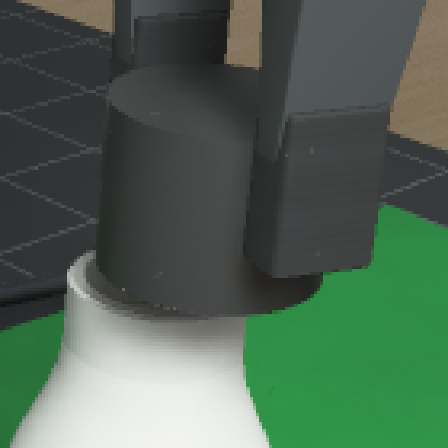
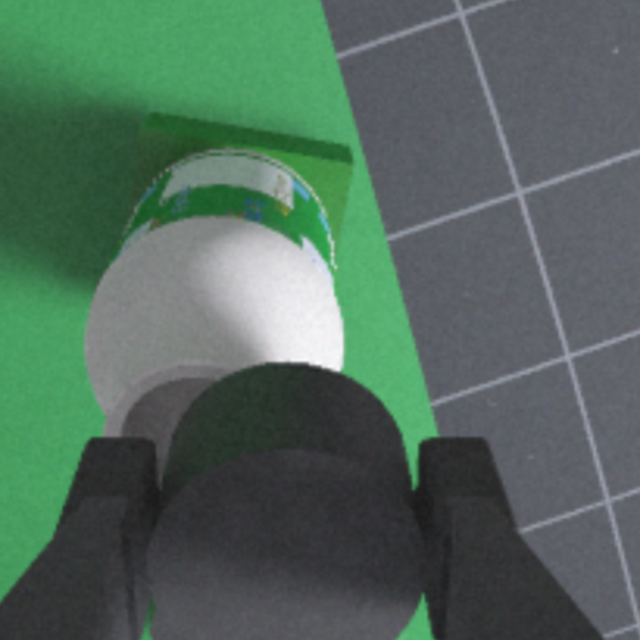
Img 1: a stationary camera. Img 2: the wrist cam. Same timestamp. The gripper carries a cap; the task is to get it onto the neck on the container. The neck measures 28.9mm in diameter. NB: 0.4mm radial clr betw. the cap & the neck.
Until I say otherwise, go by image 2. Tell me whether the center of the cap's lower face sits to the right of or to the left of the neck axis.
Right
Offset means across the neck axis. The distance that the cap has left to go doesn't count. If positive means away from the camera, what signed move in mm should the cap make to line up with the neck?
+1.8 mm
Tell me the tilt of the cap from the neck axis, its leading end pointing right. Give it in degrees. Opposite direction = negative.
0
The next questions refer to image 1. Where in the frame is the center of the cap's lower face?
(208, 265)
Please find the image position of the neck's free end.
(159, 277)
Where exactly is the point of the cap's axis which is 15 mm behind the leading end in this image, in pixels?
(217, 173)
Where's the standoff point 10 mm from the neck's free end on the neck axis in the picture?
(164, 219)
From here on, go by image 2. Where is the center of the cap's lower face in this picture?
(287, 471)
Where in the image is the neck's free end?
(197, 449)
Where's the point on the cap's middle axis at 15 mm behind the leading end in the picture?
(287, 525)
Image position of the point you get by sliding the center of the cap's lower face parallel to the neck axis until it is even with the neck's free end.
(287, 446)
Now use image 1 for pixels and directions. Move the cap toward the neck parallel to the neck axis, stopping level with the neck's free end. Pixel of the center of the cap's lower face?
(203, 313)
